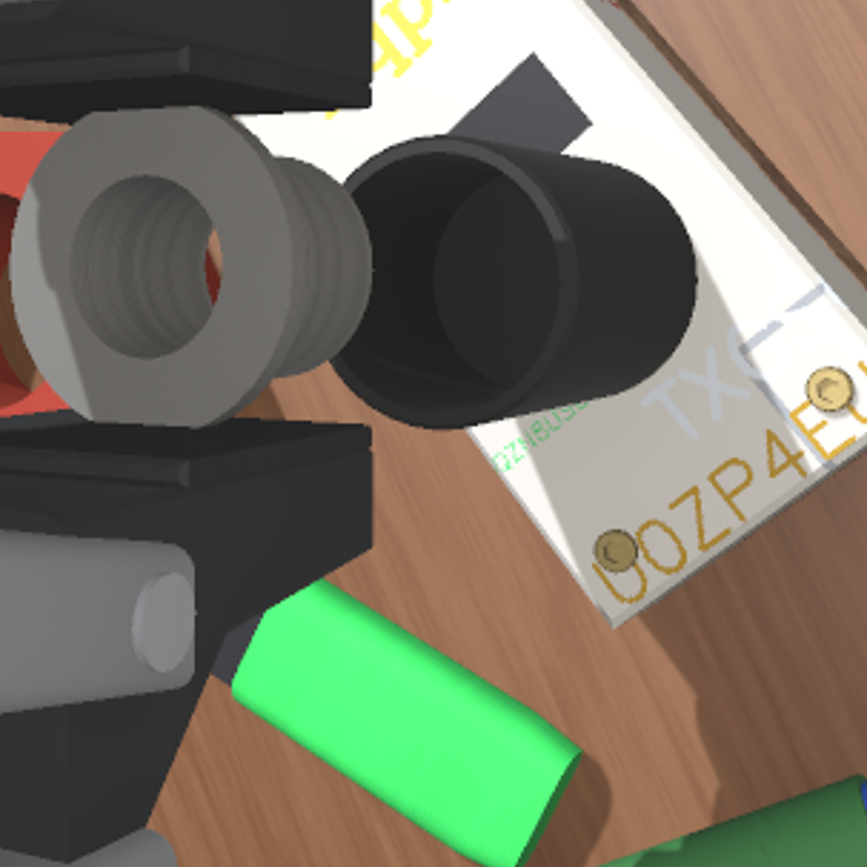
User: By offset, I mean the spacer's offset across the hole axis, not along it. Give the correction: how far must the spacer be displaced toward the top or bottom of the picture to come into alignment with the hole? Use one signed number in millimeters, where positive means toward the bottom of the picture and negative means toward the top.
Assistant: +1 mm

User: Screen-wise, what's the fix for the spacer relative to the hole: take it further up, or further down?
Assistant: Take it further down on the screen.

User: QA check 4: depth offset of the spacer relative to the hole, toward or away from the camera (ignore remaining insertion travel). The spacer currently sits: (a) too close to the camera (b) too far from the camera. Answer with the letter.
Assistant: b
